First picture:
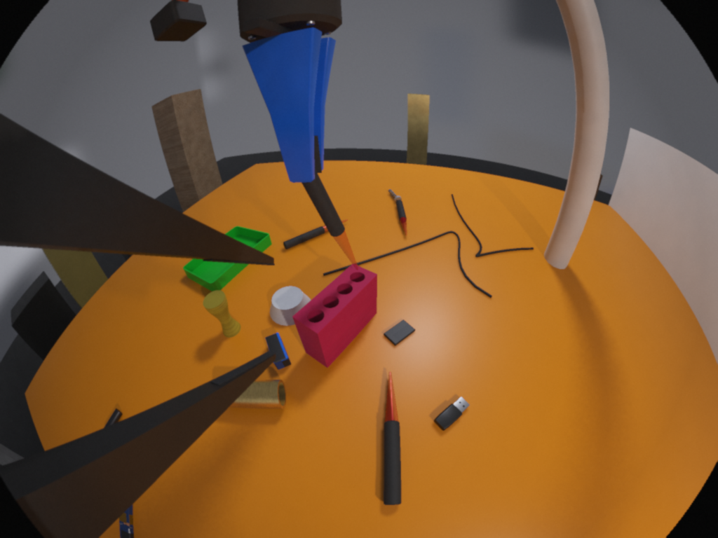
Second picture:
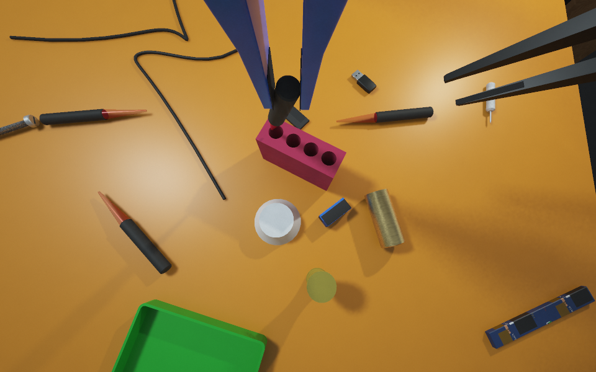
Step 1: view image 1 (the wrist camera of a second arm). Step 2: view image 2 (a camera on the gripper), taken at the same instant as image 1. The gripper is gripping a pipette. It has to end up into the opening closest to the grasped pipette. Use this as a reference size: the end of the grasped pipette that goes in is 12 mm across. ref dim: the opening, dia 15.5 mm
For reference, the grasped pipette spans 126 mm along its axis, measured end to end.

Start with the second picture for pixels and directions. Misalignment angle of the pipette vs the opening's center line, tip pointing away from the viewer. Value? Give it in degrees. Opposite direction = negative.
17.5
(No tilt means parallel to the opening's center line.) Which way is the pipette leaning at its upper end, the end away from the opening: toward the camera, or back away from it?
Toward the camera
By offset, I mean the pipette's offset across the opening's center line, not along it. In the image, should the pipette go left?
No
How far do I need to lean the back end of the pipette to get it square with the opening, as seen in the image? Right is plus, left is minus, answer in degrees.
-6.4°
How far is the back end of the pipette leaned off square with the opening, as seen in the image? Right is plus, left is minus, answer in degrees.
6.4°
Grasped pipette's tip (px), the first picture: (357, 269)
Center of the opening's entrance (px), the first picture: (357, 277)
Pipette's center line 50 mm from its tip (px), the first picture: (338, 232)
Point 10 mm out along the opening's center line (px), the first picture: (356, 269)
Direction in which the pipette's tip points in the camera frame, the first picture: [0.34, 0.62, 0.70]
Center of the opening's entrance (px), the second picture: (275, 131)
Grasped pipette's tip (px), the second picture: (271, 128)
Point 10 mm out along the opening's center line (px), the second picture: (275, 127)
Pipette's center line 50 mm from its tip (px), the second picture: (276, 118)
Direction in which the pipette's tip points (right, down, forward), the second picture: [-0.19, -0.05, 0.98]
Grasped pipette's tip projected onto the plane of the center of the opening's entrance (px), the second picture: (272, 131)
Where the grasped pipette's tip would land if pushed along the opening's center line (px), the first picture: (357, 274)
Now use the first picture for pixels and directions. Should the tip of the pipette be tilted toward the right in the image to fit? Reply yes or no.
no
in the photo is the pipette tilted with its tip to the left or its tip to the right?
right
